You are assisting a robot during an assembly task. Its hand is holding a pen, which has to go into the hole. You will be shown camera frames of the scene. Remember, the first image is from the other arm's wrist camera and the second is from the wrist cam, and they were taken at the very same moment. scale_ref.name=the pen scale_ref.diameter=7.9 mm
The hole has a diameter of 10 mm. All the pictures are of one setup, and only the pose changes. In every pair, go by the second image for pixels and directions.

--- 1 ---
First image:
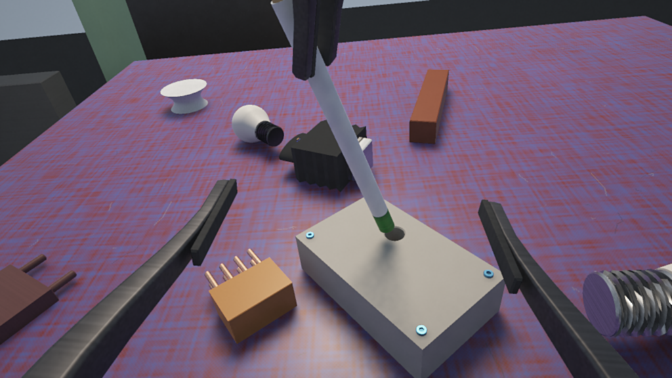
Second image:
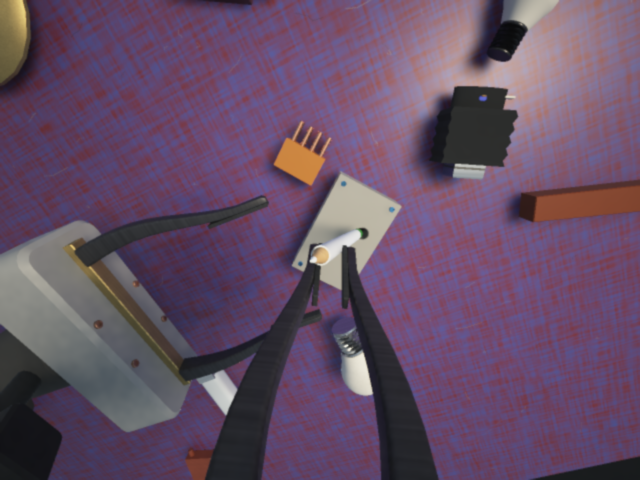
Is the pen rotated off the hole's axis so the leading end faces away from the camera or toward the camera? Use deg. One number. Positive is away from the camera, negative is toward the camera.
16

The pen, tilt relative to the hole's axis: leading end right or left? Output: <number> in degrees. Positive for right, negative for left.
8
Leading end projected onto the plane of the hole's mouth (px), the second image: (356, 231)

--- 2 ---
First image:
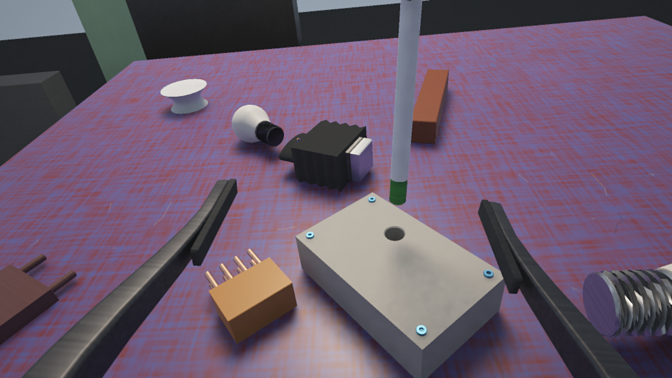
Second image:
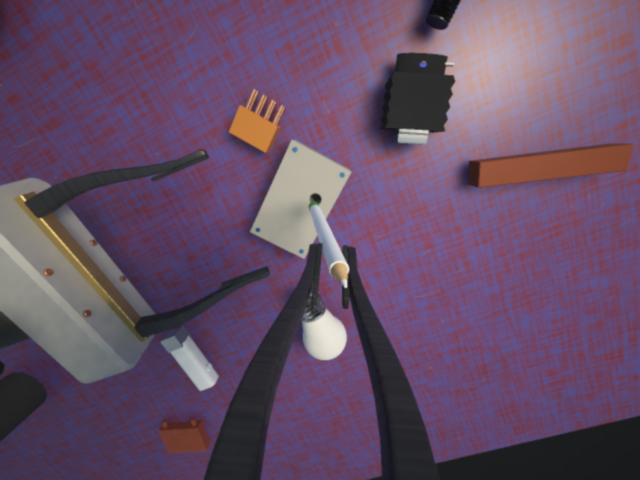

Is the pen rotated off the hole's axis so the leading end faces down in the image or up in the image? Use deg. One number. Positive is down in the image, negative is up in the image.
-1

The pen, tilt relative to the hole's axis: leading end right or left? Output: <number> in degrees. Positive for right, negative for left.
-9
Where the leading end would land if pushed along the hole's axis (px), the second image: (315, 201)
